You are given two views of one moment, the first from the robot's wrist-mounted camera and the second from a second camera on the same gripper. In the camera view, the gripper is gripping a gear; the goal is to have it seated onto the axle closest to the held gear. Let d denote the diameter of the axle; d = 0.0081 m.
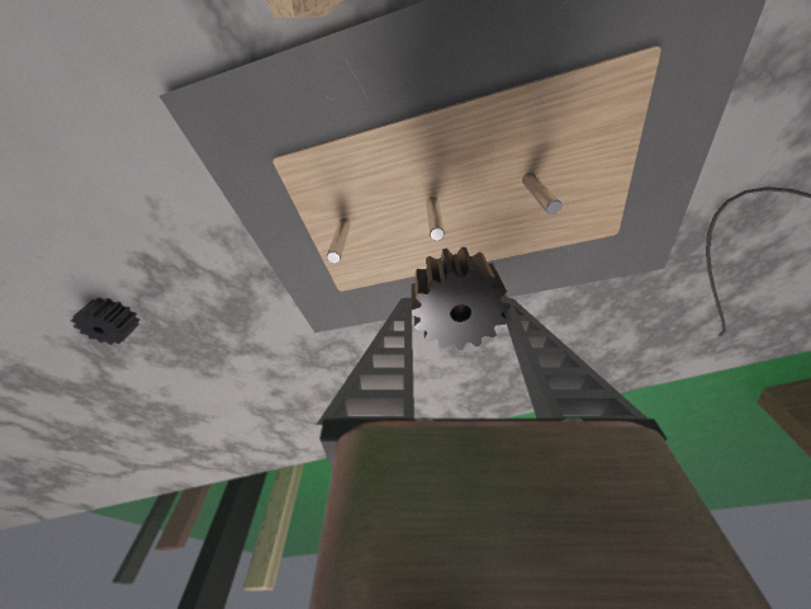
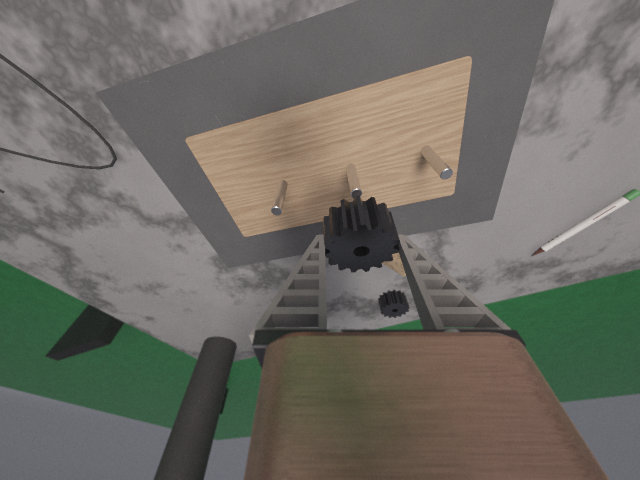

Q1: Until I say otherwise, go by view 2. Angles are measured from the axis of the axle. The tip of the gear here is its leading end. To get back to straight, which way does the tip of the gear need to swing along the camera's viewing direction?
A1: Away from the camera
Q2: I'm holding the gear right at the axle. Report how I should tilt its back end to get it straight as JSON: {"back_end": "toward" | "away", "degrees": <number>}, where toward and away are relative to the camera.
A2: {"back_end": "toward", "degrees": 7.3}
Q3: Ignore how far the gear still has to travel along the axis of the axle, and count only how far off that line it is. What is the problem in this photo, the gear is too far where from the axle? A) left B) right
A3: A
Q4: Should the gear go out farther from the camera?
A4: Yes
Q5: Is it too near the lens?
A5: Yes
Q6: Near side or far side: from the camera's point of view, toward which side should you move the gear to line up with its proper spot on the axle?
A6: Far side
